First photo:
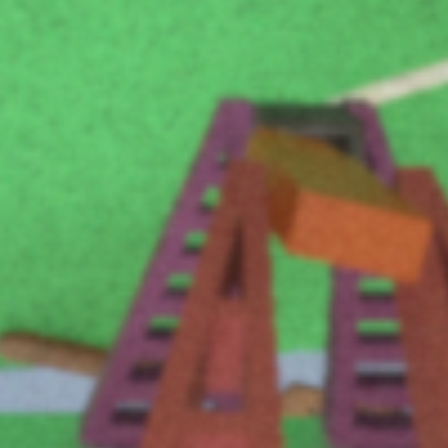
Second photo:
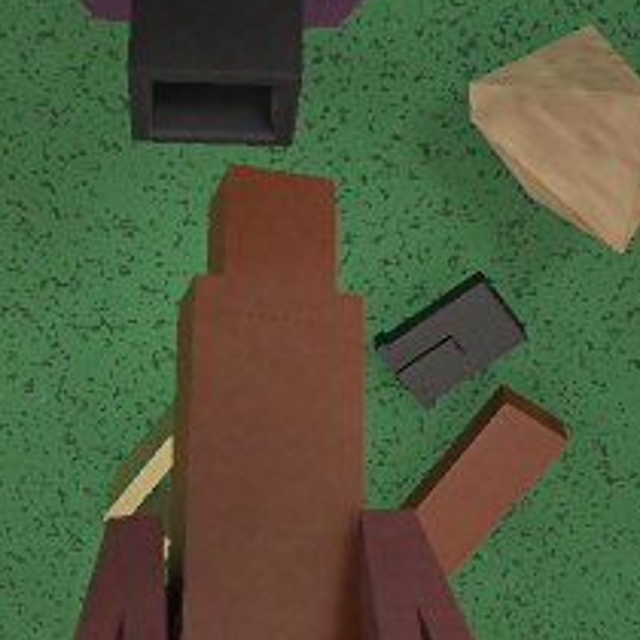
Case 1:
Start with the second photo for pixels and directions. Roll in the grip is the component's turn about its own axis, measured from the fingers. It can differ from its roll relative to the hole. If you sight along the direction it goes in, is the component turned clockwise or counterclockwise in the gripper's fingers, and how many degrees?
Clockwise, 12.2 degrees
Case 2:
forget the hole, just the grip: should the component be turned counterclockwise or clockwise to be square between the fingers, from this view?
counterclockwise
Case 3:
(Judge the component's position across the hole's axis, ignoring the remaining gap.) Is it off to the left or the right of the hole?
right
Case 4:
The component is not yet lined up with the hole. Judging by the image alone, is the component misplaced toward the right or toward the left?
Toward the right
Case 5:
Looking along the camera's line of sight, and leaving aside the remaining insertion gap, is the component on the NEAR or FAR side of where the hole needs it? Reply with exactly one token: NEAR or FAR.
FAR
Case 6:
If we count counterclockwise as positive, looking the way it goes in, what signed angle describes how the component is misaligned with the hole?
-12.2°
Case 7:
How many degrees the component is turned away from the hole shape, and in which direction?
12.2° clockwise
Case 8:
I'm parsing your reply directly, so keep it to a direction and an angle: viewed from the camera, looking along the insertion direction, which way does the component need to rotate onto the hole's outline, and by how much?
counterclockwise 12.2°
